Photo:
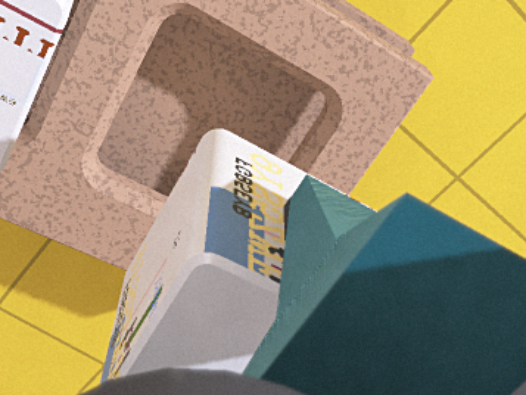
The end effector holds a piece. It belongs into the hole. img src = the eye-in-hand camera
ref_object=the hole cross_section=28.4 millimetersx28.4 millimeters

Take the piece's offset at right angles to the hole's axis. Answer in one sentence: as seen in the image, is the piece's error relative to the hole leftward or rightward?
Its error is rightward.

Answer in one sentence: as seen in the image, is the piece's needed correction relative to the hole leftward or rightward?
Its needed correction is leftward.

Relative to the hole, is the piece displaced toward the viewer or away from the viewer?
Away from the viewer

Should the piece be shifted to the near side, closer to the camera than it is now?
Yes

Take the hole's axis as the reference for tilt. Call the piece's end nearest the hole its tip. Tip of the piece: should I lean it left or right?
Left.
